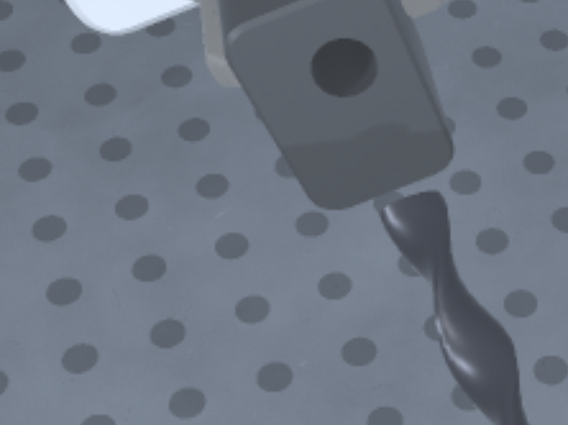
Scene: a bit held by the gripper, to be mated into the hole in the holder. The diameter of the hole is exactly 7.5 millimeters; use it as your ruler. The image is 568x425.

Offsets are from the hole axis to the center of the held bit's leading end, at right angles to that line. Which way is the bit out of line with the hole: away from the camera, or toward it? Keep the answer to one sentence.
It is out of line away from the camera.

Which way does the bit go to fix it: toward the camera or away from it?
Toward the camera, 4 mm.

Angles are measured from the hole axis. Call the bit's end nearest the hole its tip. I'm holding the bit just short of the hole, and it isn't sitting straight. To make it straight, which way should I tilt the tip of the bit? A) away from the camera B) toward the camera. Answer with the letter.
A

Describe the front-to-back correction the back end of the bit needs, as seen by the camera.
Leaning toward the camera

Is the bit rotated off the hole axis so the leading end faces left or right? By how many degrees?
Left, 10°

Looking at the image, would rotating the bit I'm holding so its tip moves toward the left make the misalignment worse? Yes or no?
Yes

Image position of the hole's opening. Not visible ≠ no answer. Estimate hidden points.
[344, 68]

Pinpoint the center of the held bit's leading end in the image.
[410, 203]

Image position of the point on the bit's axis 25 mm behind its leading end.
[505, 407]

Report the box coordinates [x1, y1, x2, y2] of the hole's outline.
[310, 38, 377, 97]

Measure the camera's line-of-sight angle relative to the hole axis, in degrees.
33°

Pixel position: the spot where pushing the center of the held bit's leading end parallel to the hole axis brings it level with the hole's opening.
[381, 95]

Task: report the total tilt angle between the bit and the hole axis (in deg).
22°
